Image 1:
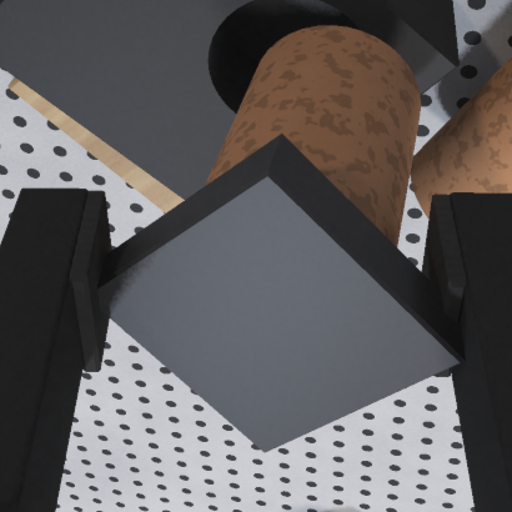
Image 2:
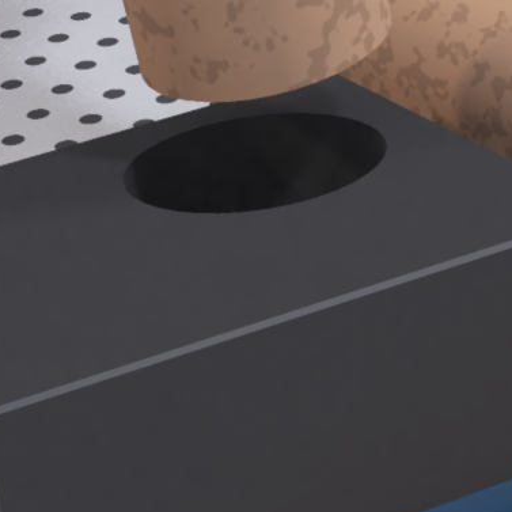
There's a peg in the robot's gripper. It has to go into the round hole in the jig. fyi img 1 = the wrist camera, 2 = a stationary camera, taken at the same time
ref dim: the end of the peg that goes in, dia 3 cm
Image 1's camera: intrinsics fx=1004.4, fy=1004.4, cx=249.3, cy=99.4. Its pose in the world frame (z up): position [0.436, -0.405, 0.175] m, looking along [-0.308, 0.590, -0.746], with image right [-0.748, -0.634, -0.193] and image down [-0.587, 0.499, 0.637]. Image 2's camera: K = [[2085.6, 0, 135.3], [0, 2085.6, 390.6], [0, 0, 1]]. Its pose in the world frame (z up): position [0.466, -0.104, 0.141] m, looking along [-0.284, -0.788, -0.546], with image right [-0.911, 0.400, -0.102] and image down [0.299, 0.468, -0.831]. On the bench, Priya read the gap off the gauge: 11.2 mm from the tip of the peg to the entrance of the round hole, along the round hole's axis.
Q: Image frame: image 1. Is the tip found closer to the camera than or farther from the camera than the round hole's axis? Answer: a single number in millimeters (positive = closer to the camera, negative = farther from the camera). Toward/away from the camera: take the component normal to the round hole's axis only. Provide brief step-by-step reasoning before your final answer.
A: Image 1: tip at (335, 100), round hole at (289, 67)
Image 2: tip at (264, 42), round hole at (253, 160)
Let g be the gap along the axis, d the offset away from image 1's camera, and s the offset to the right in image 1
s ≈ 8.9 mm
In image 1 it looks 4.6 mm out along the axis: 0.55 g + 0.84 d - 0.04 s = 4.6
In image 2 it looks 13.5 mm out along the axis: 0.94 g - 0.17 d + 0.31 s = 13.5
Solving: g = 11.2 mm, d = -1.4 mm
So: 1.4
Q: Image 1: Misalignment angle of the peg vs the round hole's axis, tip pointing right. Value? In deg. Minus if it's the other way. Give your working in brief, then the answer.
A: Tip at (335, 100)
50 mm back along its center line: (276, 295)
If it were straight, that would be at (319, 309)
The difference has a component of 44.9 px left
At about 7.36 px/mm, that's 44.9 / 7.36 = 6.1 mm
Its rear end leans asin(6.1 / 50) = 7° that way, so its tip points right
So: 7
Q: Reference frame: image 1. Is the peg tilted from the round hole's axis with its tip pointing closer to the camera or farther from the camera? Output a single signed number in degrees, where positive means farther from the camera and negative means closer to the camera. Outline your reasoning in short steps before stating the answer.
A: If it were straight, the peg would be seen about 35° from end-on
It's seen about 34° from end-on
Its rear end leans 35 - 34 = 1° closer to the camera, so its tip points farther from the camera
So: 1
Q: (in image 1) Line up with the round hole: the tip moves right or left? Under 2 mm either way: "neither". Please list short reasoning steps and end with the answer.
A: Tip at (335, 100), round hole at (289, 67)
Gap along the axis ≈ 11.2 mm
Pushed straight in, it lands at (338, 66)
Its miss has a component of 48.0 px right
Scale that way ≈ 5.37 px/mm
Offset = 48.0 / 5.37 = 8.9 mm
So: left
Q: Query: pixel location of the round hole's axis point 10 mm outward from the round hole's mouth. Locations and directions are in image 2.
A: (242, 78)
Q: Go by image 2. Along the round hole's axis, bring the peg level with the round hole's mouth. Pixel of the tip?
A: (276, 132)
